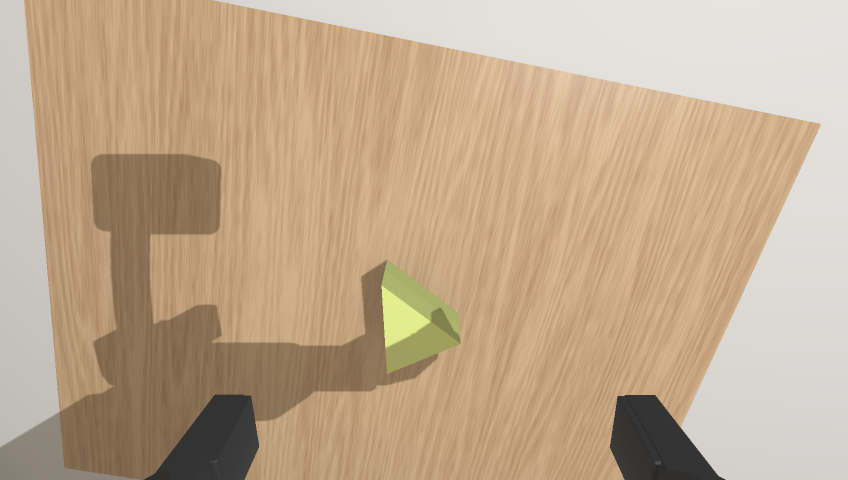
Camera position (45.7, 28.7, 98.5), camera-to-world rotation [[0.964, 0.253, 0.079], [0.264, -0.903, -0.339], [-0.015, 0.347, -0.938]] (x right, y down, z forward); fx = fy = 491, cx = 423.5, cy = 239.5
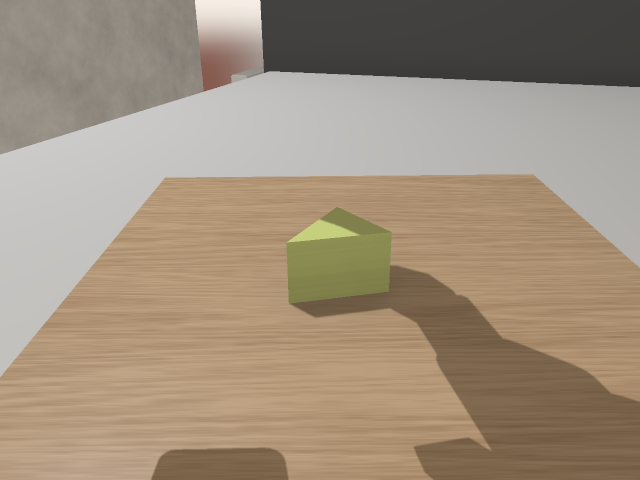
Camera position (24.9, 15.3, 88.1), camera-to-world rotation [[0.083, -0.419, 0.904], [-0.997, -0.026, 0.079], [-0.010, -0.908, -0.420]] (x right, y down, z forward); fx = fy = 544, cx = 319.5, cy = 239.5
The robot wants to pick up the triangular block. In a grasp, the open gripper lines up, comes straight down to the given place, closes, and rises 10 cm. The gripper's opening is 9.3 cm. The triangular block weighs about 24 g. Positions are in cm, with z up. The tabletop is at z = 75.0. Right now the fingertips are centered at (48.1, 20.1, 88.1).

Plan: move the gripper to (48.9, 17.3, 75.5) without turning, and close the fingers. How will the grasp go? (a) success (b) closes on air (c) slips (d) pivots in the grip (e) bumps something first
a
